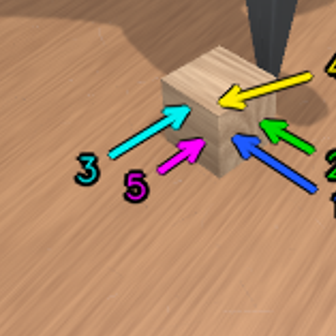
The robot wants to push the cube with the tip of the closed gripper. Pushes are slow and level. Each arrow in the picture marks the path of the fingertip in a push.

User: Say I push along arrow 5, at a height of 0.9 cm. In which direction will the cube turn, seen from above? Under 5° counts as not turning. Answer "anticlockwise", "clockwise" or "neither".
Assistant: neither
